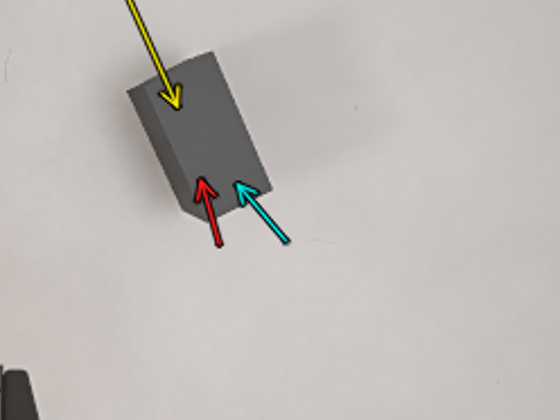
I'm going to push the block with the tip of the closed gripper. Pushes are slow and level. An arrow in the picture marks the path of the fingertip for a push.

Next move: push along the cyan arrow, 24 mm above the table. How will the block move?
It slides along with almost no turn.
